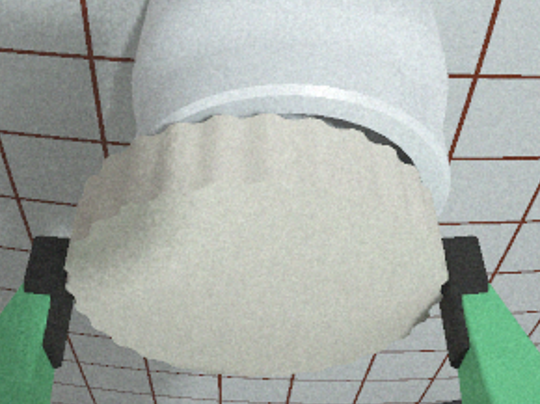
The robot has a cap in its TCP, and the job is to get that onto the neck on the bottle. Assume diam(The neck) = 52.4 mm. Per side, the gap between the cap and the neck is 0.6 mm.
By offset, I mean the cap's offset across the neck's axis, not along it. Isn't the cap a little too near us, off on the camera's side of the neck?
No

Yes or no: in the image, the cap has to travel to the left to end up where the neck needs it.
No

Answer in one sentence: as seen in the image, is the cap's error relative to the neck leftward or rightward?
Its error is leftward.

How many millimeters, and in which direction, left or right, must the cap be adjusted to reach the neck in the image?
5 mm, right

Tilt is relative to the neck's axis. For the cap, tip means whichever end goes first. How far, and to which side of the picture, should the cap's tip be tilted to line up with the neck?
2.2° to the right

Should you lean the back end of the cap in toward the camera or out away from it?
away

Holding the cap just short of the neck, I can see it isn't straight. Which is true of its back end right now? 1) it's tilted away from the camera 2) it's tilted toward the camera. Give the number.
2

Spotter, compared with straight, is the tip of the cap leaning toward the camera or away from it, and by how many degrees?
Away from the camera, 1.9°
